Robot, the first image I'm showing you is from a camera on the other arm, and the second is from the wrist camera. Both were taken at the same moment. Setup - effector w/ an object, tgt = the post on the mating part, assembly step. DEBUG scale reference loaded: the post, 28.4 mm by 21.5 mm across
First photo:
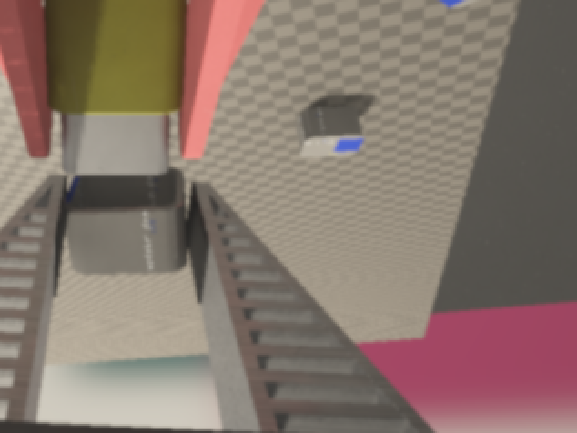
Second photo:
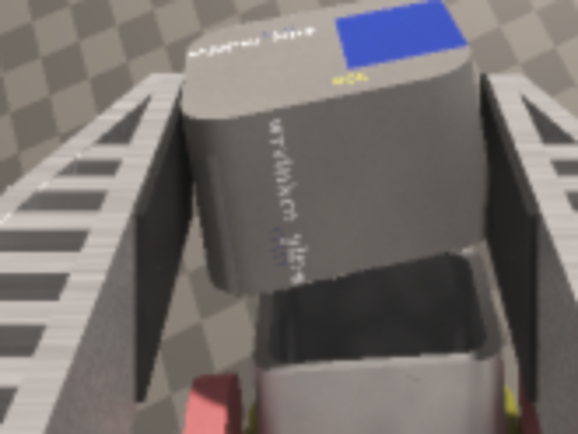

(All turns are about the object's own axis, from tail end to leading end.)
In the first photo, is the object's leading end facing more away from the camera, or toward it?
Toward
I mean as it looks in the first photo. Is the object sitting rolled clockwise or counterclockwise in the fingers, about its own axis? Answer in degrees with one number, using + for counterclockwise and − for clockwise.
-6
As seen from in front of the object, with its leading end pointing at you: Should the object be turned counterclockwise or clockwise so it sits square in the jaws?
Counterclockwise
